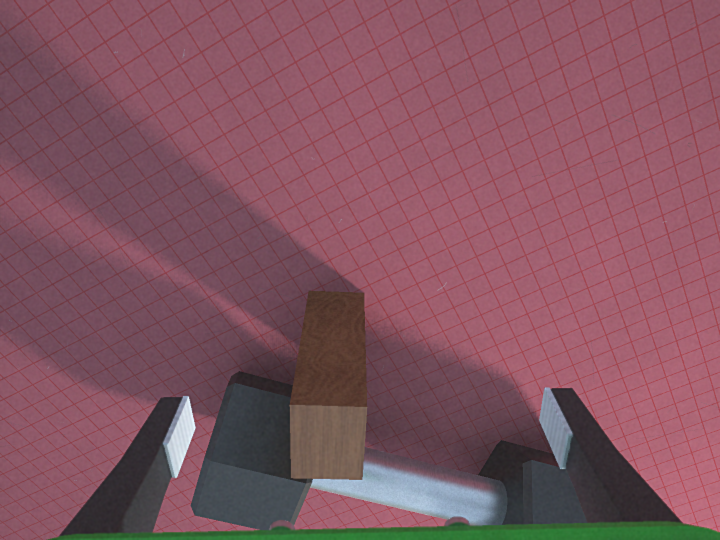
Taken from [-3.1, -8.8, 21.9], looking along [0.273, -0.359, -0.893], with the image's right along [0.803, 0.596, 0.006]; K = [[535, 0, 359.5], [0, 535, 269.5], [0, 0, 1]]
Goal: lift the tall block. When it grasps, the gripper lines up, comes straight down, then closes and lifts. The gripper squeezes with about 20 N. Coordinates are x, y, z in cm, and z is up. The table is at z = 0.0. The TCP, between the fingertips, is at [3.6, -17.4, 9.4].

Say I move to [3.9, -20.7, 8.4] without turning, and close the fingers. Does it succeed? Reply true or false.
false

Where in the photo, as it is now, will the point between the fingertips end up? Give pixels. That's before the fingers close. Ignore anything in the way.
[314, 450]

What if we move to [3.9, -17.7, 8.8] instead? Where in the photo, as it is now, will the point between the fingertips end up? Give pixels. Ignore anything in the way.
[366, 403]

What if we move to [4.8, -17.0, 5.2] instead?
[396, 336]
